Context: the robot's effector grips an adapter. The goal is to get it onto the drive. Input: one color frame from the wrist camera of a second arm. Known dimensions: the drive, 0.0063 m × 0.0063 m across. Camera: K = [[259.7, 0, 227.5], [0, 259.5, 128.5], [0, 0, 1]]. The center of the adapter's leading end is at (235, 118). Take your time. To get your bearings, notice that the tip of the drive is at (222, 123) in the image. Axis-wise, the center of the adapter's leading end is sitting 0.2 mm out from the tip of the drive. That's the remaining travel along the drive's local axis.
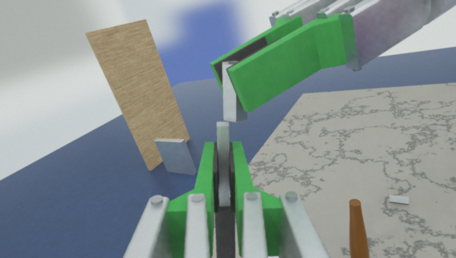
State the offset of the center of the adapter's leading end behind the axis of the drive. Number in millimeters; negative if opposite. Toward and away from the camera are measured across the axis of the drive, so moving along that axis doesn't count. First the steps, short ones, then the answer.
Leading end at (235, 118), drive at (222, 123)
Gap along the axis ≈ 0.2 mm
Pushed straight on, it lands at (235, 118)
Its miss has a component of 5.4 px away from the viewer
Scale that way ≈ 0.65 px/mm
Offset = 5.4 / 0.65 = 8.3 mm
Final answer: +8.3
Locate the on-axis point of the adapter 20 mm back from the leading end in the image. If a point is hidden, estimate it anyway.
(234, 82)
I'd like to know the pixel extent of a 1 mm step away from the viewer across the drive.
0.7
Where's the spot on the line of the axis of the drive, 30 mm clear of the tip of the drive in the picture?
(221, 66)
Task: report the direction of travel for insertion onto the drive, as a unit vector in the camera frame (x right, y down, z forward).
[0.01, 0.92, 0.39]
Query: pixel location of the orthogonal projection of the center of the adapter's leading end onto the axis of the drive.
(222, 123)
